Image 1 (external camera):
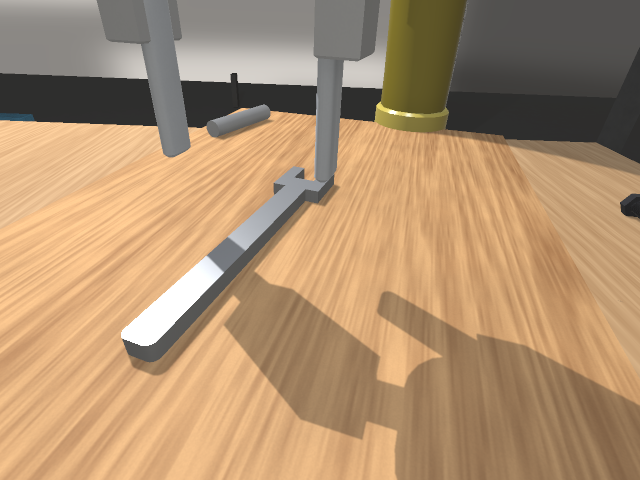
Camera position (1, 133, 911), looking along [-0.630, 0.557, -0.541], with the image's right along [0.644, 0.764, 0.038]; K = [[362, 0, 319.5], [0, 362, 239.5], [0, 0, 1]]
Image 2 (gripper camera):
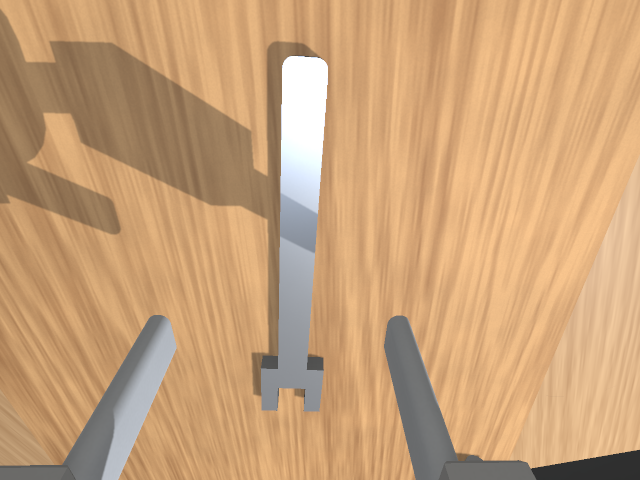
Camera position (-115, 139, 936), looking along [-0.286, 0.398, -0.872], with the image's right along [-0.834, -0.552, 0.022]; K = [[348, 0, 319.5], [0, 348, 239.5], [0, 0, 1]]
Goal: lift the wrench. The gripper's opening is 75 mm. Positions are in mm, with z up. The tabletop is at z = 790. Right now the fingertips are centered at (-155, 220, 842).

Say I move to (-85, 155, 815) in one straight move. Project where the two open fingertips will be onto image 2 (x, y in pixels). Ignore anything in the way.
(64, 29) and (321, 36)

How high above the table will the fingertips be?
25 mm

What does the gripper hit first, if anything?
Nothing

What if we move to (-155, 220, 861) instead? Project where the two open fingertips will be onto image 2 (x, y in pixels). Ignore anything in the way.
(154, 375) and (395, 374)

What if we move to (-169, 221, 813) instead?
(228, 297) and (397, 297)

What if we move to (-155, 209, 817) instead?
(207, 269) and (391, 270)

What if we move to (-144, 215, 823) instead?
(169, 276) and (361, 277)

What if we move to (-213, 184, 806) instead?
(356, 274) and (518, 275)

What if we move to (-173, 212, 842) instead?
(232, 335) and (438, 335)
